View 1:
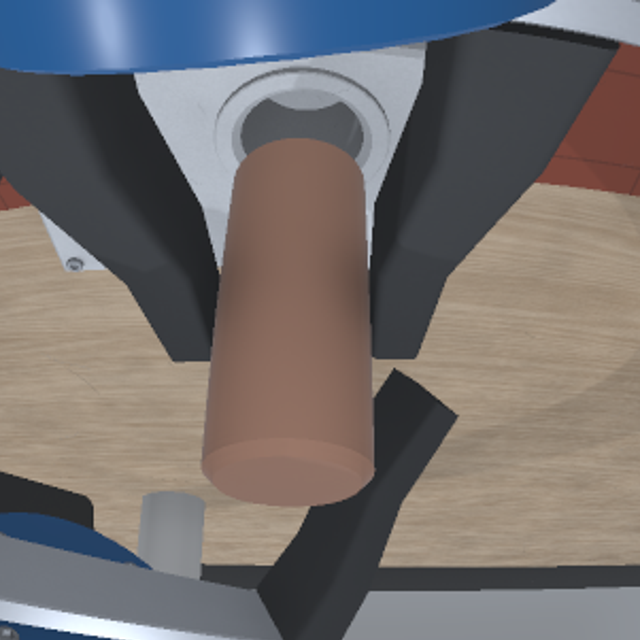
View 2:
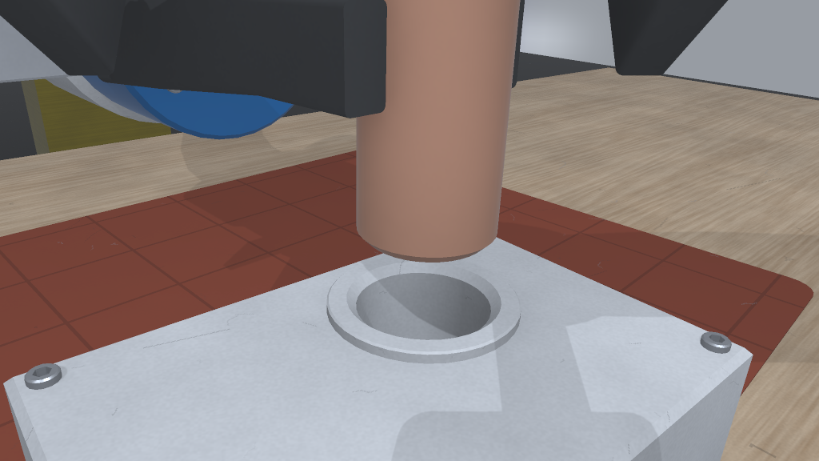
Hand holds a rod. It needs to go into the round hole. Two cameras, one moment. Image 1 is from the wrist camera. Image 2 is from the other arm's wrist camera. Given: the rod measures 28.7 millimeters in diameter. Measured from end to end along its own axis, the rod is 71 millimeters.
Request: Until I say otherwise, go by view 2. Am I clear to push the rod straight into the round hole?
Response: Yes. It's lined up and straight, so guide it straight in.
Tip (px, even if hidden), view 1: (299,181)
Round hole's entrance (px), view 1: (301,143)
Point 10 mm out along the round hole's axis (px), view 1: (300,169)
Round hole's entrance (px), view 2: (423,296)
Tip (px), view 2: (426,235)
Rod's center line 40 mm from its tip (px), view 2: (435,32)
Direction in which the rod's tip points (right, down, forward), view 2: [-0.03, 0.92, 0.40]
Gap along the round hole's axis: 14 mm
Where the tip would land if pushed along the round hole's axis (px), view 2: (423,296)
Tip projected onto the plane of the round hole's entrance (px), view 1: (301,143)
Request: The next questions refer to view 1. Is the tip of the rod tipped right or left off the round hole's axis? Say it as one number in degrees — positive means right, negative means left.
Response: 0
